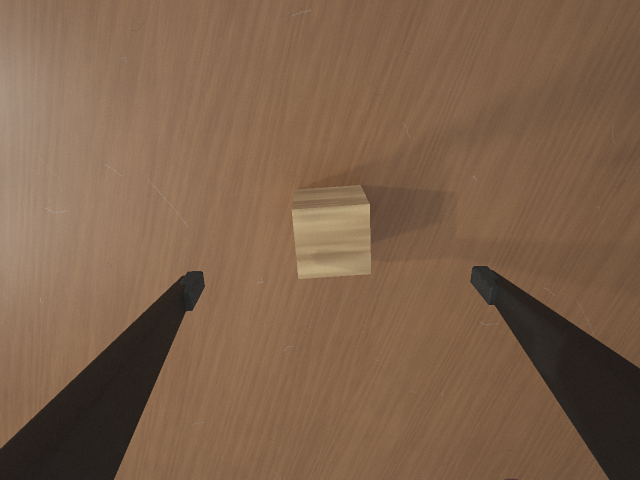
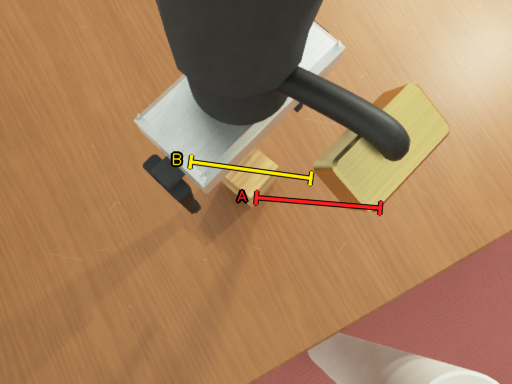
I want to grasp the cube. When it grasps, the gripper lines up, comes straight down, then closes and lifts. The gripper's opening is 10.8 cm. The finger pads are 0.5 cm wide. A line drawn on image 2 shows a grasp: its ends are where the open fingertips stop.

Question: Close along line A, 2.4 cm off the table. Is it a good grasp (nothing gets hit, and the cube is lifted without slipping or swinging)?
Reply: No
